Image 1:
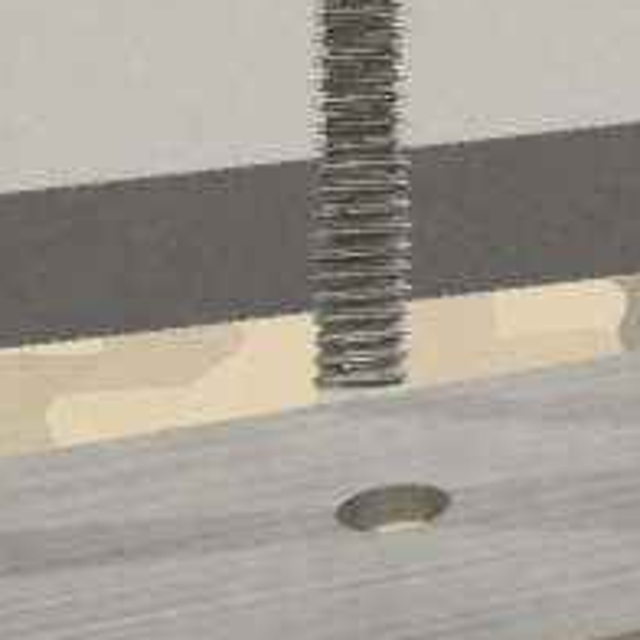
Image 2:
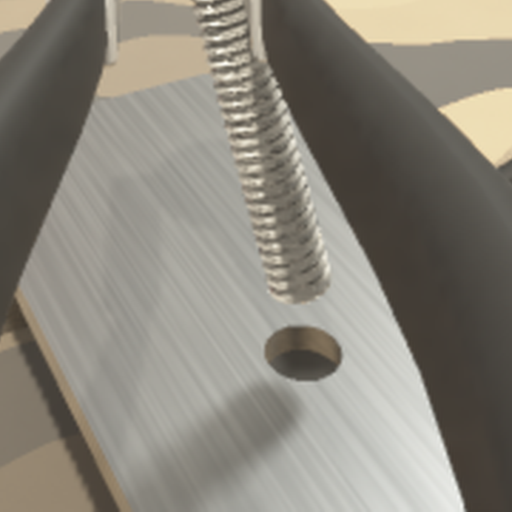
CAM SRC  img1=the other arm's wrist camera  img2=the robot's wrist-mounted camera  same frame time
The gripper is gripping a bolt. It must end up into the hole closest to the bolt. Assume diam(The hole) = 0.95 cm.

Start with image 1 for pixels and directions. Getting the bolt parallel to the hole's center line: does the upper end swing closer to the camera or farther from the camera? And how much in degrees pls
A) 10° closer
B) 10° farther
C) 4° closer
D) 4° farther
A
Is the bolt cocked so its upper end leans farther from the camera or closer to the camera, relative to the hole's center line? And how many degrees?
Farther, 10°
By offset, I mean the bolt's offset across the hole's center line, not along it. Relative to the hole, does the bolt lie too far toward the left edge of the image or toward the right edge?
It lies too far toward the left edge.
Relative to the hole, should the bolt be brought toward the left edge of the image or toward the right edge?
It should be brought toward the right edge.
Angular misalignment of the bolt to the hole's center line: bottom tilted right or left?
Left
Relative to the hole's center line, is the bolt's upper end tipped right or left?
Right
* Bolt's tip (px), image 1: [361, 390]
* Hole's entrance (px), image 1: [393, 507]
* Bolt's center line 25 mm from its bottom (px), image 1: [359, 67]
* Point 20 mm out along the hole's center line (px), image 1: [359, 269]
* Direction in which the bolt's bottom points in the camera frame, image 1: [-0.02, 0.98, 0.18]
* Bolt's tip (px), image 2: [301, 285]
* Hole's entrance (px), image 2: [302, 352]
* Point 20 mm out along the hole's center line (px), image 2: [298, 202]
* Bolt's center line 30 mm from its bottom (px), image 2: [238, 51]
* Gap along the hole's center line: 0.010 m
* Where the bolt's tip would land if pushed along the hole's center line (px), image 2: [303, 360]
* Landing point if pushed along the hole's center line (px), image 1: [378, 507]
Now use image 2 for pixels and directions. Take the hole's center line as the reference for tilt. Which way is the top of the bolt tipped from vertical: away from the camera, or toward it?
away
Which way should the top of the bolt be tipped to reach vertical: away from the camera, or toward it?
toward
